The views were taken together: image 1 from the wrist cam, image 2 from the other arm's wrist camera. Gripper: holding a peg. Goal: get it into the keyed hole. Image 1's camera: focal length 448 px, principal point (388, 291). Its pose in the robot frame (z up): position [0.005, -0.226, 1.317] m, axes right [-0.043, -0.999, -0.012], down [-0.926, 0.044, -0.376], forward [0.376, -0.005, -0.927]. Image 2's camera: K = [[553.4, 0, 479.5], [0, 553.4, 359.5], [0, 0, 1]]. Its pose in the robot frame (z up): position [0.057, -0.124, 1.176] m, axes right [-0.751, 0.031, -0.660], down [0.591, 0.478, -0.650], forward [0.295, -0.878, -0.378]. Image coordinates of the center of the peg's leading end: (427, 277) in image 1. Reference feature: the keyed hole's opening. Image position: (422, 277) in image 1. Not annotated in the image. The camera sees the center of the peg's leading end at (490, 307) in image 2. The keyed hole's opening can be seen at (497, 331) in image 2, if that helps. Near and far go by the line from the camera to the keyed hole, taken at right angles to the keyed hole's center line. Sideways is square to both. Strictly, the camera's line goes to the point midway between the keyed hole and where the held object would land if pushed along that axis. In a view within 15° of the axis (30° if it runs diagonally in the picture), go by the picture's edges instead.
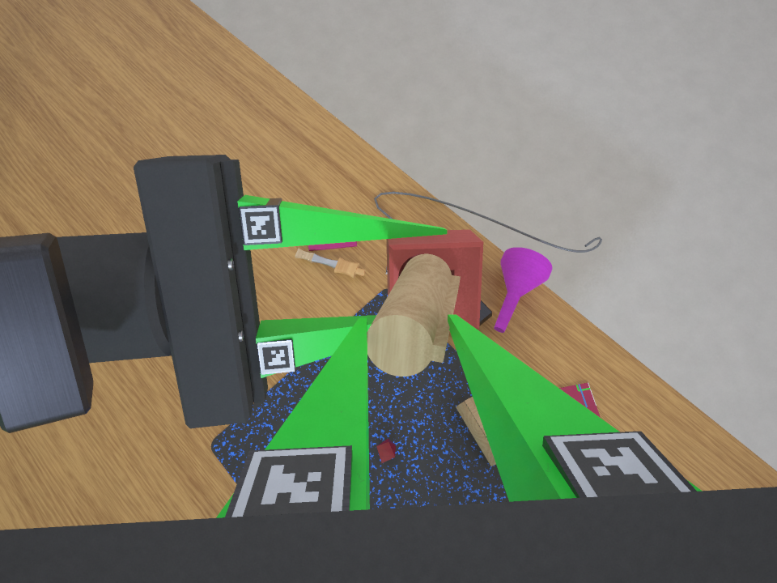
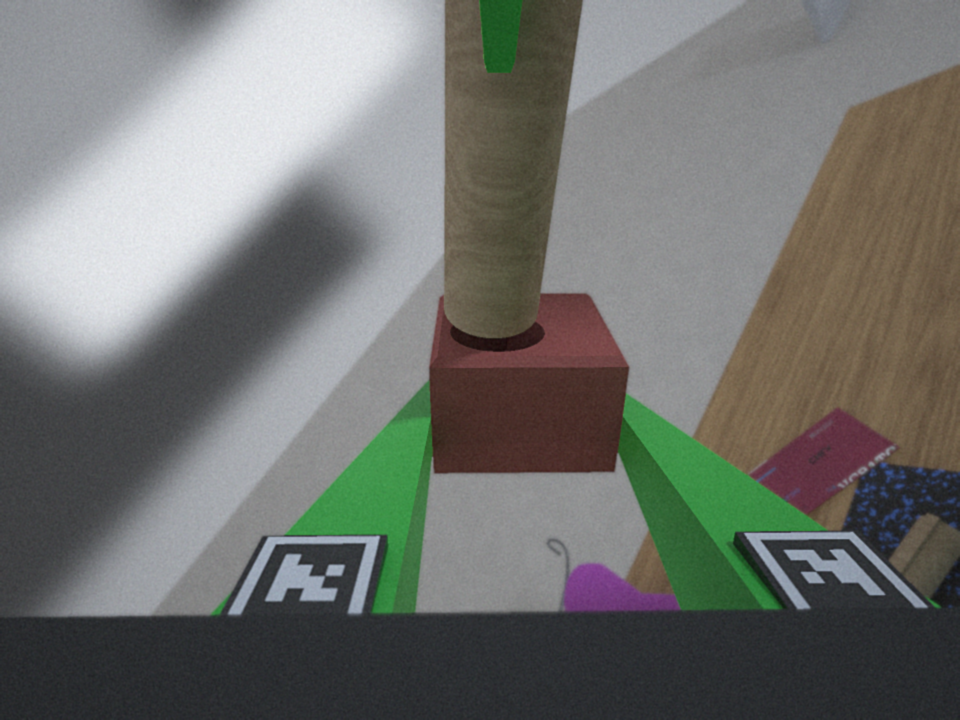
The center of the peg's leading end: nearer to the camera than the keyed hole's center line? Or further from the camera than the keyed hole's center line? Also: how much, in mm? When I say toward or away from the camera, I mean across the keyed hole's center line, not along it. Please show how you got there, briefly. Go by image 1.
Image 1: leading end at (427, 277), keyed hole at (422, 277)
Image 2: leading end at (490, 307), keyed hole at (497, 331)
Let g be the gap along the axis, d the offset away from image 1's camera, and s the offset to the right in image 1
s ≈ 1.9 mm
In image 1 it looks 0.8 mm out along the axis: 0.32 g + 0.95 d - 0.01 s = 0.8
In image 2 it looks 5.4 mm out along the axis: 0.91 g + 0.17 d + 0.37 s = 5.4
Solving: g = 5.3 mm, d = -0.9 mm
Answer: nearer, 0.9 mm
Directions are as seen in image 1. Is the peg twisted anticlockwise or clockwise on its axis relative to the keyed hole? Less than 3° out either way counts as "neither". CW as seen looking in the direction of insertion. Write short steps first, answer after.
Across its leading end, its midline runs from (399, 273) to (455, 281)
Matched to the keyed hole, that would run from (399, 276) to (455, 278)
So it's rolled about 6° clockwise
Answer: clockwise
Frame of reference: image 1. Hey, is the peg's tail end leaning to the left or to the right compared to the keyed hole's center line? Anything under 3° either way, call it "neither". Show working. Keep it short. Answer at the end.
Leading end at (427, 277)
50 mm back along its center line: (407, 326)
If it were straight, that would be at (446, 321)
The difference has a component of 37.9 px to the left
At about 2.9 px/mm, that's 37.9 / 2.9 = 13.1 mm
Its tail end leans asin(13.1 / 50) = 15° that way, so its leading end points to the right
Answer: left
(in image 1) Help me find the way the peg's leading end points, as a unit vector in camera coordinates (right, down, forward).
[0.22, -0.37, 0.90]
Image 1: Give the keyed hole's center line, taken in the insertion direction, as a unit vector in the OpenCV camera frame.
[-0.05, -0.33, 0.94]
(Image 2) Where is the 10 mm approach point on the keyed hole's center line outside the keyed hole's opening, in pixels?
(498, 291)
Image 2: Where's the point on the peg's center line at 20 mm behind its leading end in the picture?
(496, 231)
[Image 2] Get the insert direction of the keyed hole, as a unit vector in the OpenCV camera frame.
[0.00, 0.89, 0.45]
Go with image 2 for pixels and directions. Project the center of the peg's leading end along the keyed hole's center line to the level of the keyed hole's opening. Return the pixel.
(490, 328)
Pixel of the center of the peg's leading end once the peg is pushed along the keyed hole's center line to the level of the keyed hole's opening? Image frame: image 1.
(425, 274)
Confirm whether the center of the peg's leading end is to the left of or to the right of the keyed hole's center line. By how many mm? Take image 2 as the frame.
left, 1.6 mm
